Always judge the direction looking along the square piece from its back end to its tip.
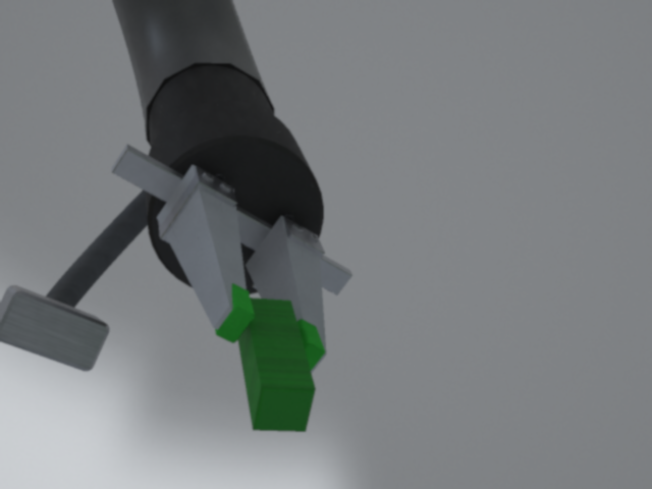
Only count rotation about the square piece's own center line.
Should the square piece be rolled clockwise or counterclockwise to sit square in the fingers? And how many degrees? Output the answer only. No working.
25.5 degrees counterclockwise
